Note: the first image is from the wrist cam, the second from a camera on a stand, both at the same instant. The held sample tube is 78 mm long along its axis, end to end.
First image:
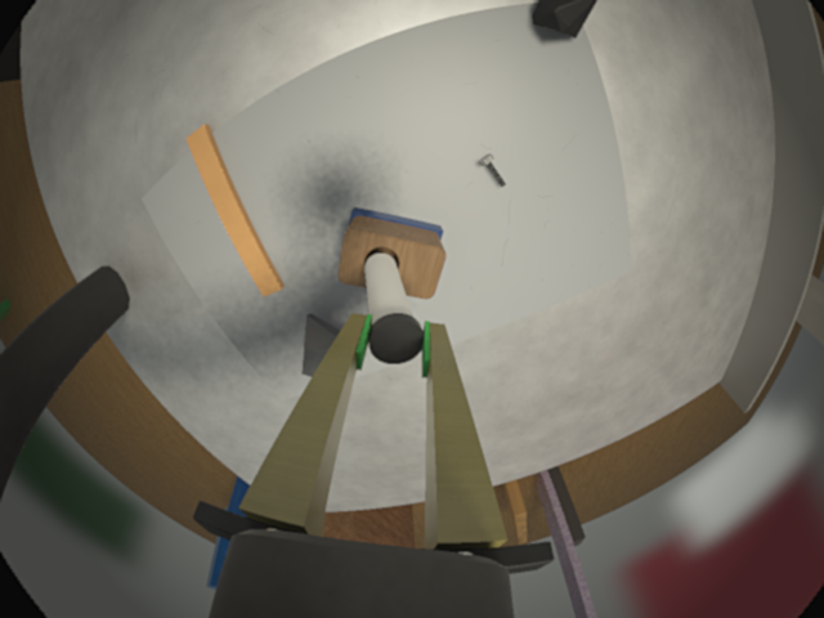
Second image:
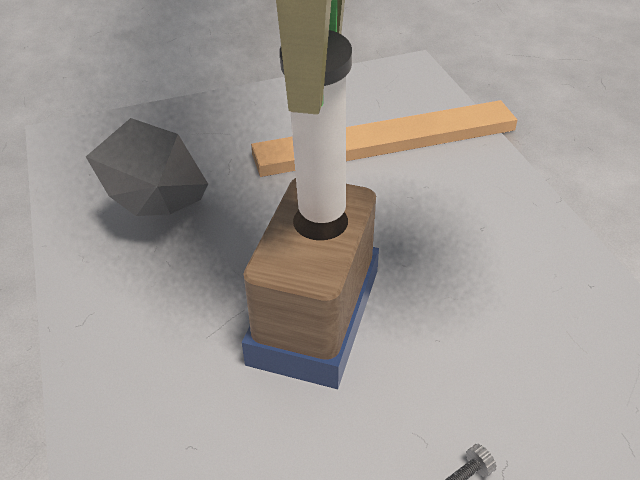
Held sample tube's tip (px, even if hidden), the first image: (380, 267)
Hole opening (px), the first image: (381, 263)
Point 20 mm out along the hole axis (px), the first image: (380, 276)
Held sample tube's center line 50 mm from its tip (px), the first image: (389, 308)
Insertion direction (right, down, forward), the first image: [-0.08, -0.50, 0.86]
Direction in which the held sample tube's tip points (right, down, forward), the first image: [-0.21, -0.51, 0.84]
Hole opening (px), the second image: (320, 221)
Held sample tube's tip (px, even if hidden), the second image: (322, 206)
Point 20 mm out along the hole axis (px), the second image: (320, 184)
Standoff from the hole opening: 8.0 mm
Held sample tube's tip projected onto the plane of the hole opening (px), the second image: (322, 220)
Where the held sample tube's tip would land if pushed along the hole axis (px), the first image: (380, 262)

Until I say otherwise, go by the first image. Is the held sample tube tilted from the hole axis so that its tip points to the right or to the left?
Left

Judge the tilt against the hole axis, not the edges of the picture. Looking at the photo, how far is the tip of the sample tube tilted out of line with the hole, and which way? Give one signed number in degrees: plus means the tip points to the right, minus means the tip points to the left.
-8°

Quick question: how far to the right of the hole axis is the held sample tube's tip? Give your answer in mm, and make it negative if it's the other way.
-0.7

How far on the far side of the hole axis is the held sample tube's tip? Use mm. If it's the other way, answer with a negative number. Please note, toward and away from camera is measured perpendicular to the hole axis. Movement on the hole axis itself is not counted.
-0.6
